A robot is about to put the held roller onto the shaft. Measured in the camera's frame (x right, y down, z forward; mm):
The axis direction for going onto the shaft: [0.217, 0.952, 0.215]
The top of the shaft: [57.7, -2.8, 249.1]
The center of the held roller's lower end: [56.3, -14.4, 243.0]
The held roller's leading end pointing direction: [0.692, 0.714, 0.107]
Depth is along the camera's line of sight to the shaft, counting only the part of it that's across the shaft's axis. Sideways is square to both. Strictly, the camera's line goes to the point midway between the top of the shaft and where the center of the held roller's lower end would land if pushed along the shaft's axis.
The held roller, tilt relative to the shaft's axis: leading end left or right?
Right

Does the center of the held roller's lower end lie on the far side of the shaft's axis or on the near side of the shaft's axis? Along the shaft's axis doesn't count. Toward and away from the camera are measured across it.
Near side

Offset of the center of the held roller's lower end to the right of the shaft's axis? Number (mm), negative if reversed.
1.9
